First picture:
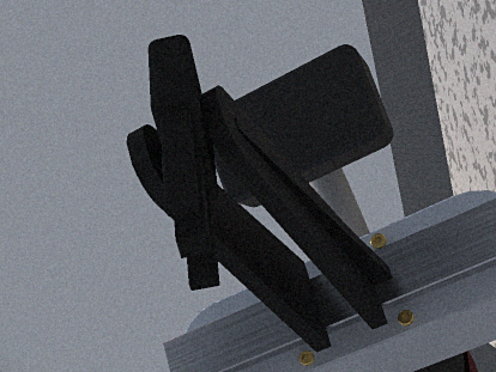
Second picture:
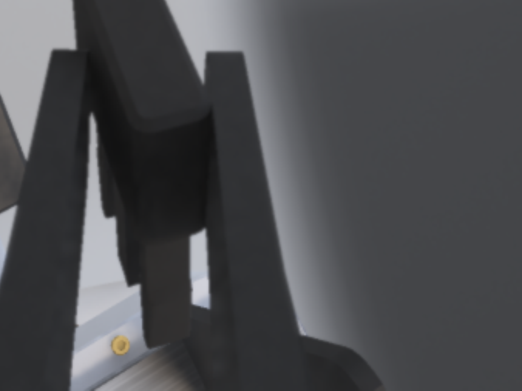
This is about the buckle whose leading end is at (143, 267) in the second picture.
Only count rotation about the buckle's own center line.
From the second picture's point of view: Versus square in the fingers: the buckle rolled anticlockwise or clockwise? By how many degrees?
17.9° anticlockwise
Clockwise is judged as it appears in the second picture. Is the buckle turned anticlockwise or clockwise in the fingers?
Anticlockwise
